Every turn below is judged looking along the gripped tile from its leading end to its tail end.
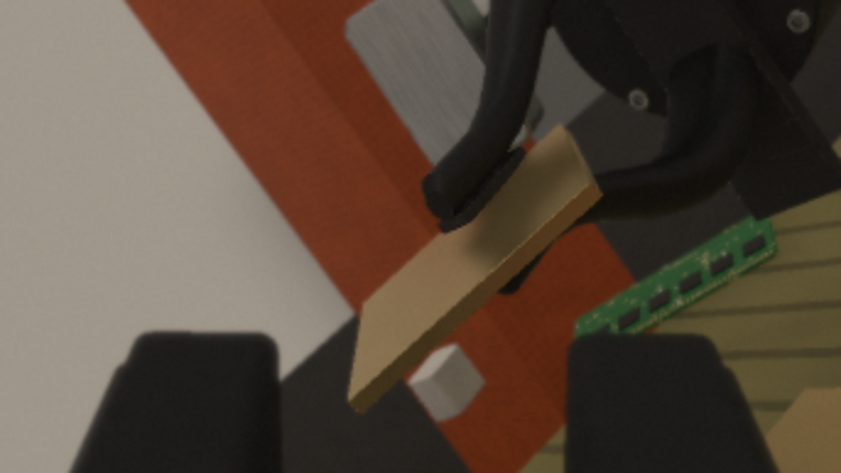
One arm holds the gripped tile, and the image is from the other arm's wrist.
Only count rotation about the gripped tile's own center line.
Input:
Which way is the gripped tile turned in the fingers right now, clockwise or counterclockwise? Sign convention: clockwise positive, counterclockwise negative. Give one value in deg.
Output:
-8
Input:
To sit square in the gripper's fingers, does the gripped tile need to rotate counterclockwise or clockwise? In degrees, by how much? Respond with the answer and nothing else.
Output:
Clockwise, 8°
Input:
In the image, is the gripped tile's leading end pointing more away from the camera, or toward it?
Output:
Toward
